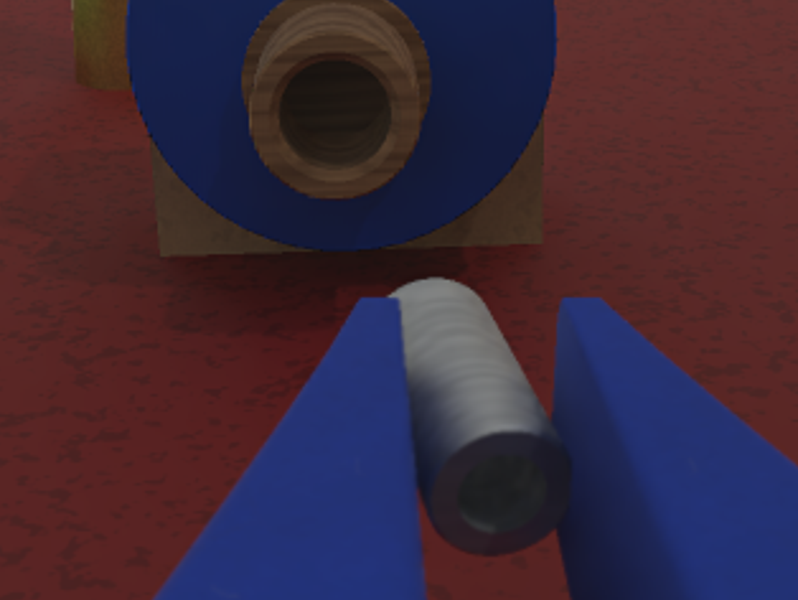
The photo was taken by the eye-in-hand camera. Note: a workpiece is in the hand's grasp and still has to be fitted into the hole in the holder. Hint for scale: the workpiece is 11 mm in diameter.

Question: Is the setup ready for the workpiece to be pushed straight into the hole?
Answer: No. Swing the workpiece's back end 9.1° to the left and 3.4° toward the top of the picture, pivoting on its leading end. Shift the workpiece 9 mm to the left. Then guide it straight in.
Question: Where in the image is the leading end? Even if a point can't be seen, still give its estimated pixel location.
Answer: [429, 337]
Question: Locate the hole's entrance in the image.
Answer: [334, 118]
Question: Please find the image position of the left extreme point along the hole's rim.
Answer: [278, 118]
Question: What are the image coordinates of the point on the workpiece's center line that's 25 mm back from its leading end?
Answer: [499, 489]
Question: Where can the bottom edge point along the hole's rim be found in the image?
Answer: [335, 172]
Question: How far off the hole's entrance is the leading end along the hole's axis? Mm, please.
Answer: Hard to tell from nearly end-on: probably 63 to 85 mm. A side view would settle it.
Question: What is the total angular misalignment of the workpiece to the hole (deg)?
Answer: 9.8°
